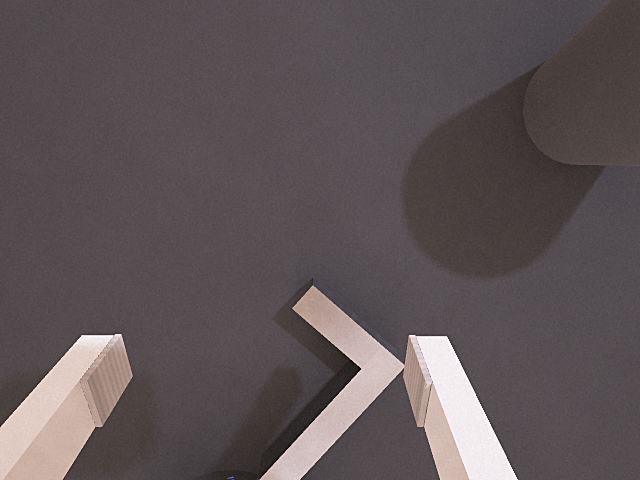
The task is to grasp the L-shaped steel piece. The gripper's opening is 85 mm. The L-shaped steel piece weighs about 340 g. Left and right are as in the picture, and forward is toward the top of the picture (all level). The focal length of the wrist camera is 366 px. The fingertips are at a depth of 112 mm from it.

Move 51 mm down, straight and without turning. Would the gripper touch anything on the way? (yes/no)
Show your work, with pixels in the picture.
Path of the gripper's tip: [267, 355] to [282, 309]
Height above the table: 82 mm to 31 mm
Nothing is in the way.
Answer: no

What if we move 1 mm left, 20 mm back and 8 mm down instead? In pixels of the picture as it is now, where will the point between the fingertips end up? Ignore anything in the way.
[268, 402]

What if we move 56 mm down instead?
[283, 306]
